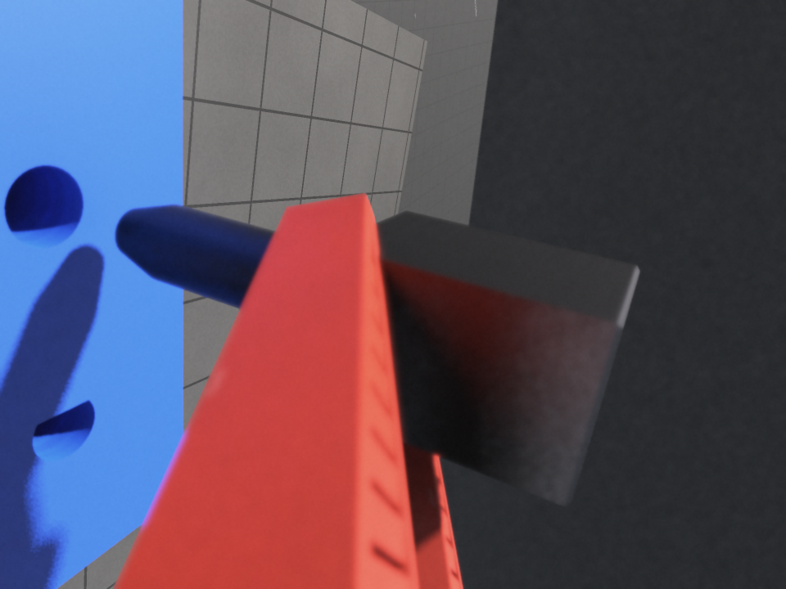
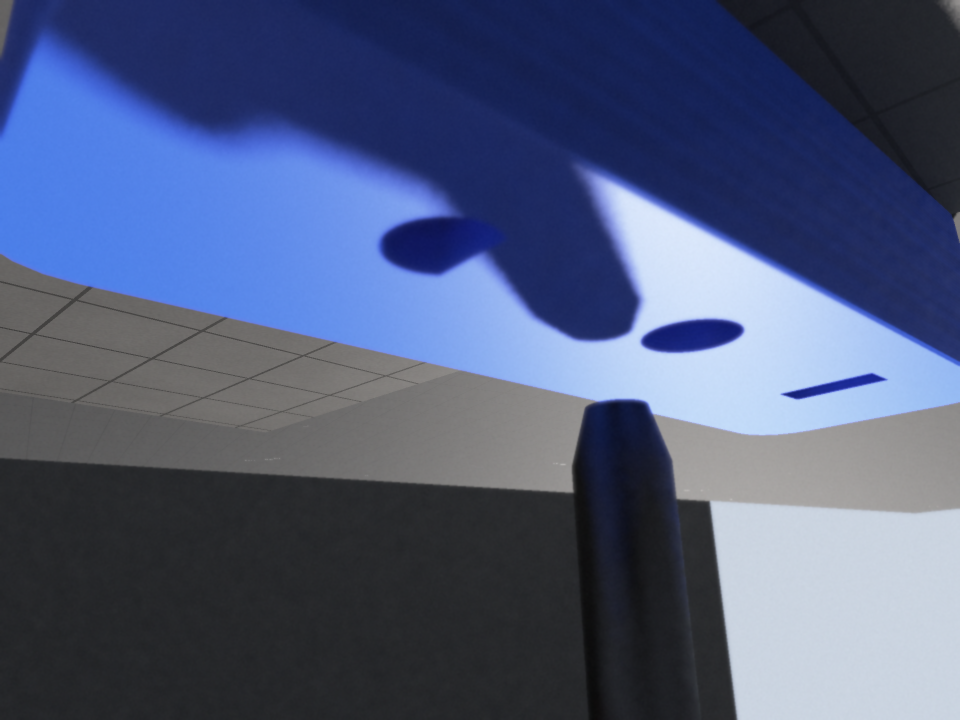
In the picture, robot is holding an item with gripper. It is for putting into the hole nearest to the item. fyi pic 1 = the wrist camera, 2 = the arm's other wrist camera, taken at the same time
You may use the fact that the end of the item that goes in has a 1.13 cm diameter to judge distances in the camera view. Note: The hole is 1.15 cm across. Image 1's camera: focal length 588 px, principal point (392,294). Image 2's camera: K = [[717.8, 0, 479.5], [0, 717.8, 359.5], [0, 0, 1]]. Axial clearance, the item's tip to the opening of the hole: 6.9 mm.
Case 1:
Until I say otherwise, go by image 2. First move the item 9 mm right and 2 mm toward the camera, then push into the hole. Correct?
Yes. It's already straight, so go ahead.
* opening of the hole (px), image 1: (46,207)
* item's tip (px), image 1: (135,232)
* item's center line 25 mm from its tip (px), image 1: (274,275)
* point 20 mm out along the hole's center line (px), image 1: (155,241)
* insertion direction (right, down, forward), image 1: [-0.89, -0.26, 0.37]
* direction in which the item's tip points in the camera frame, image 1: [-0.89, -0.26, 0.37]
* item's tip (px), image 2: (616,406)
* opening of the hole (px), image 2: (691,336)
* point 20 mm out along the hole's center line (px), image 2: (714,515)
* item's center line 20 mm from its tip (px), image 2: (632,586)
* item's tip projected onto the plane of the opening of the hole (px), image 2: (611,350)
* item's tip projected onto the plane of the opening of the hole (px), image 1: (102,222)
